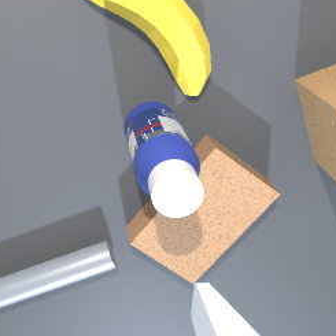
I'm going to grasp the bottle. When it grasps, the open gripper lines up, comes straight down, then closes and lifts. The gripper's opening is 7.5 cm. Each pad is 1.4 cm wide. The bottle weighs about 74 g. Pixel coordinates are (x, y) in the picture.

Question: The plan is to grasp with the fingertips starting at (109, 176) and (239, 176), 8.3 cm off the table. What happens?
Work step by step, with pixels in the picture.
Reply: Way in: clear.
The fingers overlap it by 2.2 cm from their tips.
Width at the pads: 3.0 cm
Once gripped, the pads press on it about 20° from head-on.
Weight: about 74 g
Center of mass: (161, 153), 0.0 cm horizontally from the middle of where it's gripped
The pads can hold that.
Answer: It's held firmly, and lifts cleanly.
